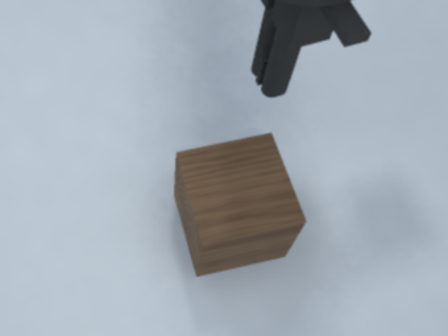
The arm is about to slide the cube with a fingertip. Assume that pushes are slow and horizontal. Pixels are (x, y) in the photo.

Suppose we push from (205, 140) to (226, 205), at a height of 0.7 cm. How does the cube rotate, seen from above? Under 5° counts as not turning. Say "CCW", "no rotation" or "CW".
no rotation
